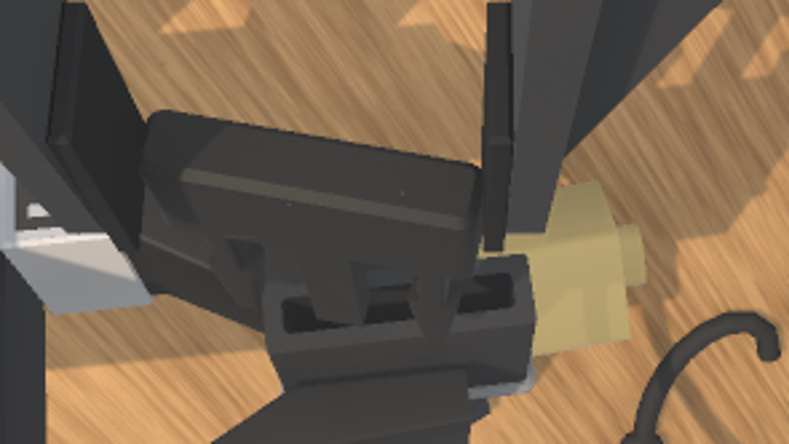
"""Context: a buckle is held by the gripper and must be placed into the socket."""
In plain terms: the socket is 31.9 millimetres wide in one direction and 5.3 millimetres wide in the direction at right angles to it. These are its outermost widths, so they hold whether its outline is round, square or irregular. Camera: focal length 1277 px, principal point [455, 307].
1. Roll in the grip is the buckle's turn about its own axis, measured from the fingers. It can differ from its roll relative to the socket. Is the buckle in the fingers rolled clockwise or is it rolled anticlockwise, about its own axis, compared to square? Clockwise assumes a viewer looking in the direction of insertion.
Clockwise
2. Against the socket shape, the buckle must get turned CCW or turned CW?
CCW
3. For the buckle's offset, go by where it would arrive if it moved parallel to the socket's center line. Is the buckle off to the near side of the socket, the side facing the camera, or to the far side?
near
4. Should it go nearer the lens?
No
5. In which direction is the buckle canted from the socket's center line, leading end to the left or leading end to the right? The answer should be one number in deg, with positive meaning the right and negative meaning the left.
0
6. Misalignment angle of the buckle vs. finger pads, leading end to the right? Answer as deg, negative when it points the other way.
0
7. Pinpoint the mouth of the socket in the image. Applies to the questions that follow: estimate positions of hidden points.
[398, 302]
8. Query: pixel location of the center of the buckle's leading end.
[343, 308]
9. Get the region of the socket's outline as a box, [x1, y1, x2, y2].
[280, 271, 516, 334]
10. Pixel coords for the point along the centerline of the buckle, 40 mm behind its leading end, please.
[311, 175]
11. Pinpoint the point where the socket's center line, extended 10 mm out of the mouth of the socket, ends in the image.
[395, 276]
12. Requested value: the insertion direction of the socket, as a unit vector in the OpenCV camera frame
[0.00, 0.34, 0.94]
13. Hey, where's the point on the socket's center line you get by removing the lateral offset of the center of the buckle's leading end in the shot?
[396, 285]
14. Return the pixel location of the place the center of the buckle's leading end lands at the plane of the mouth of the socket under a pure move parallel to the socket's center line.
[347, 324]
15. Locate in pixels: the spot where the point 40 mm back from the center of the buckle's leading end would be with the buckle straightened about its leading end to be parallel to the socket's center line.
[311, 175]
